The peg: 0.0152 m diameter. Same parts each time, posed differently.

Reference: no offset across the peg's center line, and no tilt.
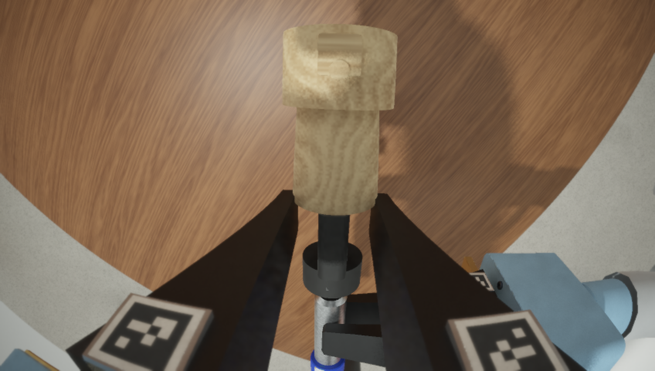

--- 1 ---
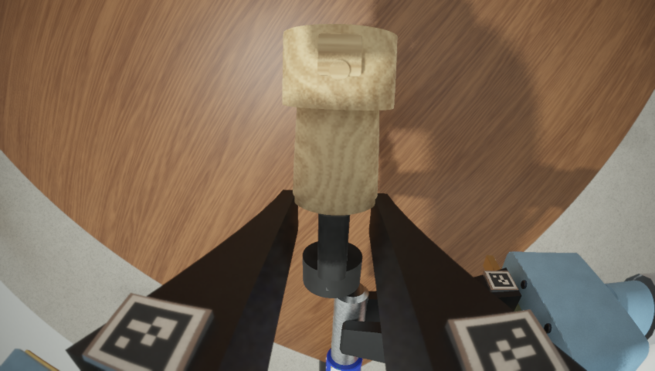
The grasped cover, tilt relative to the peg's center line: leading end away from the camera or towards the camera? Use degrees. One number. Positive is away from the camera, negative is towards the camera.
0
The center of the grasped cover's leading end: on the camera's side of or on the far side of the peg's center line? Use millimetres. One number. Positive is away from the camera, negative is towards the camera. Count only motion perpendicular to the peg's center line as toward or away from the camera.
3.3
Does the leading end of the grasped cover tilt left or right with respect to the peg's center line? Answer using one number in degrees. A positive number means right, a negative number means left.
0
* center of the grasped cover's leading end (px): (331, 279)
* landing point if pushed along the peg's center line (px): (331, 282)

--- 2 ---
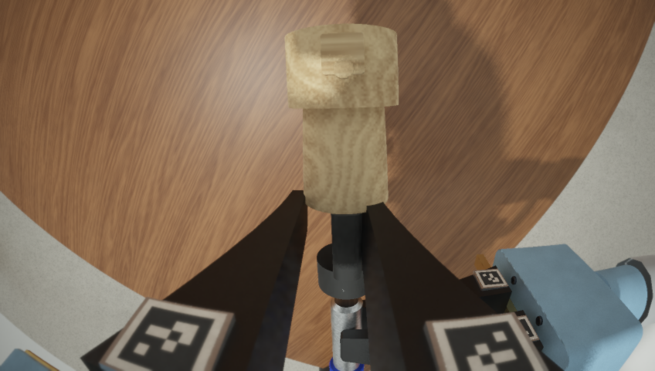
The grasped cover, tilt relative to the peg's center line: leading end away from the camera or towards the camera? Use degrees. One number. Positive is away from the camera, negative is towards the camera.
0
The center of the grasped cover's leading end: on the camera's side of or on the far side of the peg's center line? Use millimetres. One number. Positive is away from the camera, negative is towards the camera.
0.3
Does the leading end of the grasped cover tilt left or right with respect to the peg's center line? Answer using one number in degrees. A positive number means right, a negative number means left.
0
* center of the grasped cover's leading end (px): (347, 281)
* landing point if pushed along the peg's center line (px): (347, 299)

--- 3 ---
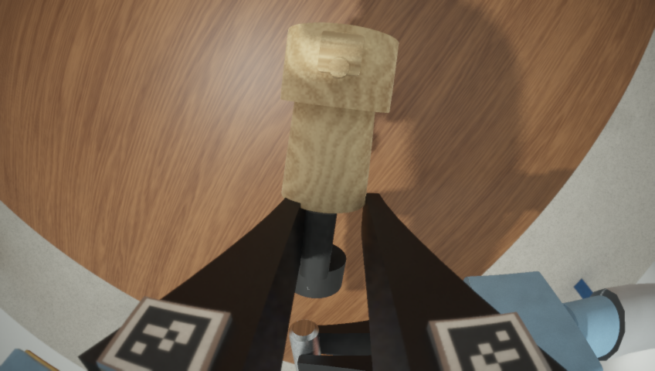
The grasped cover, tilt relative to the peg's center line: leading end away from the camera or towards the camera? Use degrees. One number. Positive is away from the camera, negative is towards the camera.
-1
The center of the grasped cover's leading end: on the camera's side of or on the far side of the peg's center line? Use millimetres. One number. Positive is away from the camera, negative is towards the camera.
1.9
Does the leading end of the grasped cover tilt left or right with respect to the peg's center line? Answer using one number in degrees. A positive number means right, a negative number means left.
-9
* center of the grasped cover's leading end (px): (313, 280)
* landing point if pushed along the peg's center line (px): (316, 323)

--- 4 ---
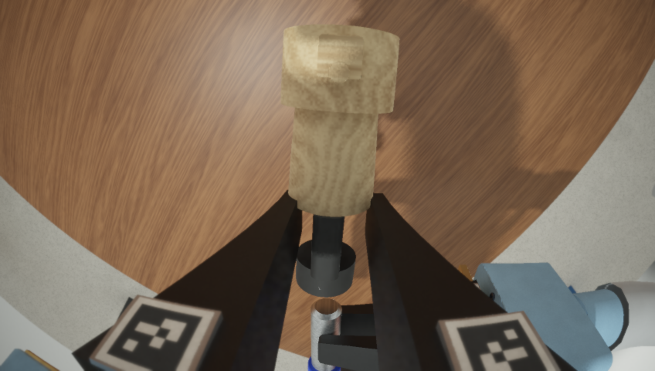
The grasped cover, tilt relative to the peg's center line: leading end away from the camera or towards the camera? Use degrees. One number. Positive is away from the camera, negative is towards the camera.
0
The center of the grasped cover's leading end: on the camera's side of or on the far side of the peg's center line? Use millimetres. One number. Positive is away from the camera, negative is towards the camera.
1.0
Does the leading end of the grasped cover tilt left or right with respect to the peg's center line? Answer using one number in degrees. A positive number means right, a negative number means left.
-2
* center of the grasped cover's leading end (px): (324, 278)
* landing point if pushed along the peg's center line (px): (323, 304)
